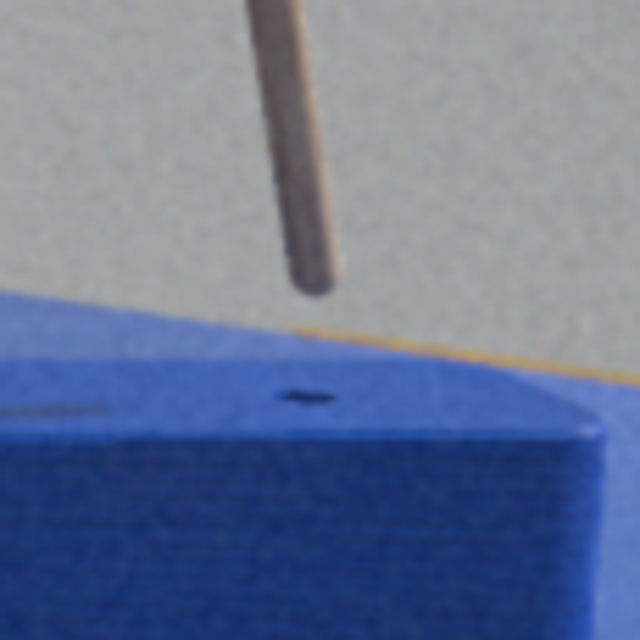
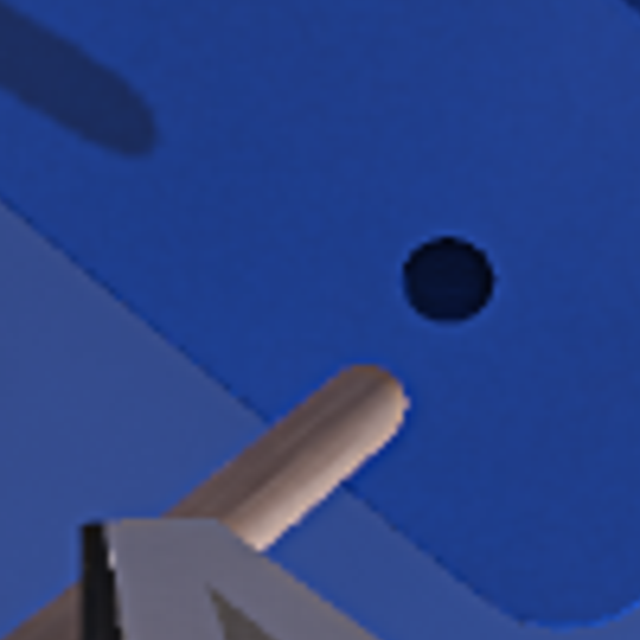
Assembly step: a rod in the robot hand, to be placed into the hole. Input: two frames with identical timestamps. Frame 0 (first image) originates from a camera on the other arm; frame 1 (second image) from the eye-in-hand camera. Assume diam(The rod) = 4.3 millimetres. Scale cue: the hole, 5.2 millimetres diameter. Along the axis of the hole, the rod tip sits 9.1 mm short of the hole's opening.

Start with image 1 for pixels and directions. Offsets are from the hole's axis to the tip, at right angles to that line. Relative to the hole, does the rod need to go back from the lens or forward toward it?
Back from the lens, 3.6 mm.

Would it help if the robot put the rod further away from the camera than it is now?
Yes

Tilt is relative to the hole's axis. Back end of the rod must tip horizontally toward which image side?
Right

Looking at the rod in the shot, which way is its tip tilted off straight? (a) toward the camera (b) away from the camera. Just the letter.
b
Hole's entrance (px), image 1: (304, 396)
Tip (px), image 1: (318, 293)
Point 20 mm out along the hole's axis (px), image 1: (317, 153)
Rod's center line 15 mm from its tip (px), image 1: (292, 122)
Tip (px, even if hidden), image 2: (381, 389)
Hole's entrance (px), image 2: (447, 281)
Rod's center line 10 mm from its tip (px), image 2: (291, 467)
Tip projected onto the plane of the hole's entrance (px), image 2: (396, 320)
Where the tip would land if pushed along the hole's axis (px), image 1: (312, 405)

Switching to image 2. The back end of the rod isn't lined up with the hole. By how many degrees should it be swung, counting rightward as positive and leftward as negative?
+20.8°

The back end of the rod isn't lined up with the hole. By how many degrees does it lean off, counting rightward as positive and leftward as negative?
-20.8°
